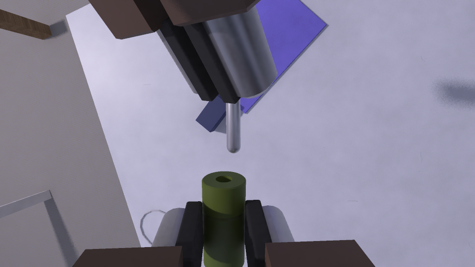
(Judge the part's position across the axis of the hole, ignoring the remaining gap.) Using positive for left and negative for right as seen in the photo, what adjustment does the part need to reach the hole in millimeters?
+3.5 mm
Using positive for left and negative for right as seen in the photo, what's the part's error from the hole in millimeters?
-3.5 mm
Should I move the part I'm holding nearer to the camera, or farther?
I should move it nearer.
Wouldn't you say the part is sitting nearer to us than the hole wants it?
No
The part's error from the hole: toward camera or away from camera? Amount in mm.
Away from camera, 1.5 mm.
